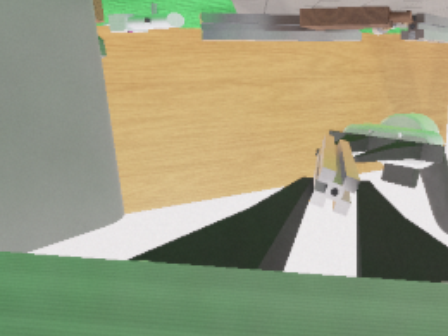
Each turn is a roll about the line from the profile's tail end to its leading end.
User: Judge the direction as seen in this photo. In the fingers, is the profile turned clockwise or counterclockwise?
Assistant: Clockwise
